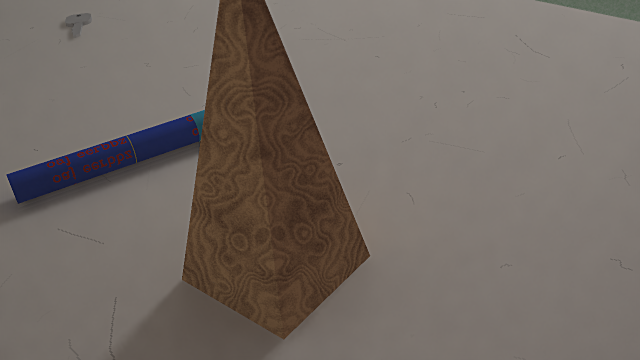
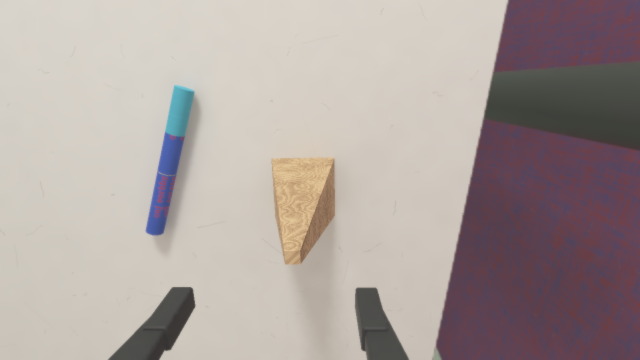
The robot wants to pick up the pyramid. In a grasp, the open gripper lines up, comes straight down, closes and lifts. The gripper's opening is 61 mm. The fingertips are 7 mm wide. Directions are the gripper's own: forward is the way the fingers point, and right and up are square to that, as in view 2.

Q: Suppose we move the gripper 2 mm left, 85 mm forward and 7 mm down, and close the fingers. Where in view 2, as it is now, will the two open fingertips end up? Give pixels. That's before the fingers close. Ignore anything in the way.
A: (244, 220) and (338, 220)

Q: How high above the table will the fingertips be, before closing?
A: 93 mm

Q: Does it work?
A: Yes
